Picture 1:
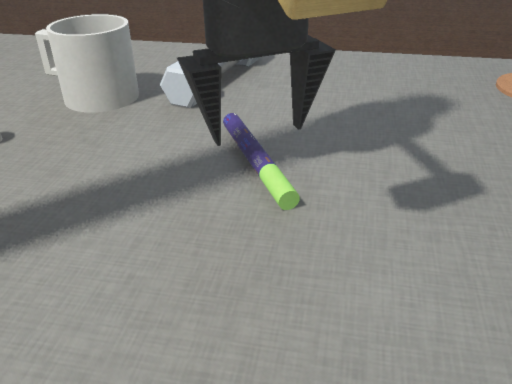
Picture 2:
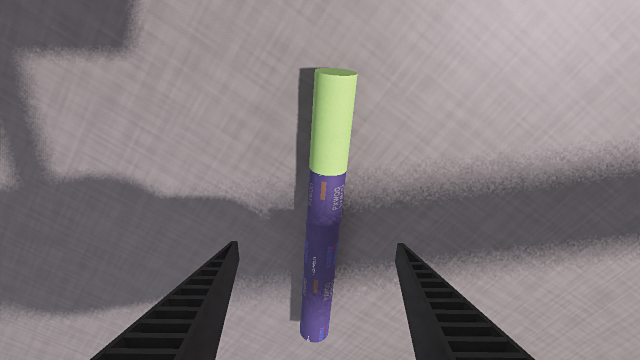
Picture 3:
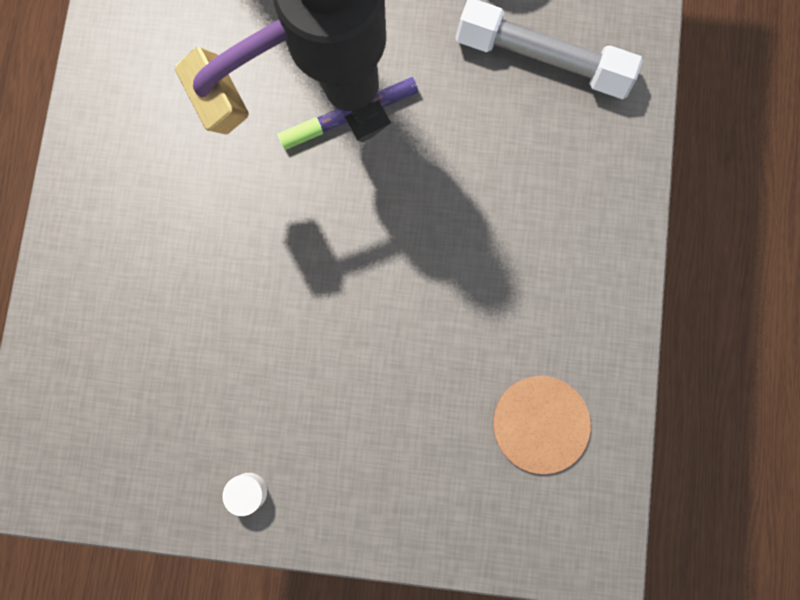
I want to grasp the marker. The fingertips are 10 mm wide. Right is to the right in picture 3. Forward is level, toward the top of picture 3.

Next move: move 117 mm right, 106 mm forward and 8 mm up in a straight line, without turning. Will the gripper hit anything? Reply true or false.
true
